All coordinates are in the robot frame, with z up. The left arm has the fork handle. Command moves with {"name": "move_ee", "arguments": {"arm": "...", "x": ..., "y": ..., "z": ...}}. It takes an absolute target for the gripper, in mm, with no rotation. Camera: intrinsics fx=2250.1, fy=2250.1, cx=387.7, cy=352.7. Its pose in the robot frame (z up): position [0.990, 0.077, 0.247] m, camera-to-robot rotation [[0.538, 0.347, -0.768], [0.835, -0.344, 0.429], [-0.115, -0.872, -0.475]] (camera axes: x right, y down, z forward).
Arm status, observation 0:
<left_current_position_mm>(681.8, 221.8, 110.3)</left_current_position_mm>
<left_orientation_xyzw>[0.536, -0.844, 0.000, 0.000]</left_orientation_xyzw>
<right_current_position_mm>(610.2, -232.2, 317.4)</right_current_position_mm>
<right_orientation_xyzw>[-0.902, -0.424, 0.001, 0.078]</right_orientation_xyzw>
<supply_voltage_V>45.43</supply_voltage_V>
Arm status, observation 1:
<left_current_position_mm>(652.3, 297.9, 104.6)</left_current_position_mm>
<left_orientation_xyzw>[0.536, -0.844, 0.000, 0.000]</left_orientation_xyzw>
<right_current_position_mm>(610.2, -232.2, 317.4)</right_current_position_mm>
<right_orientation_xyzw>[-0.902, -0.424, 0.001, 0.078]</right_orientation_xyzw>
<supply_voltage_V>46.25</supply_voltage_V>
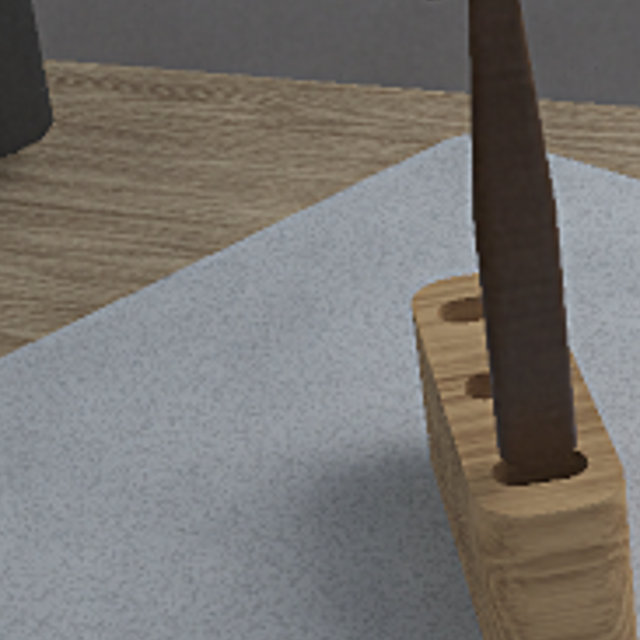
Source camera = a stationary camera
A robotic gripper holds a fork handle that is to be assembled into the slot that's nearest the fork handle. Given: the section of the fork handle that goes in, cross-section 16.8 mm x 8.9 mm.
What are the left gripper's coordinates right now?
(652.3, 297.9, 104.6)
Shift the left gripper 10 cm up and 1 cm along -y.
{"name": "move_ee", "arguments": {"arm": "left", "x": 652.3, "y": 287.9, "z": 204.6}}
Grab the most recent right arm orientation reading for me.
[-0.902, -0.424, 0.001, 0.078]
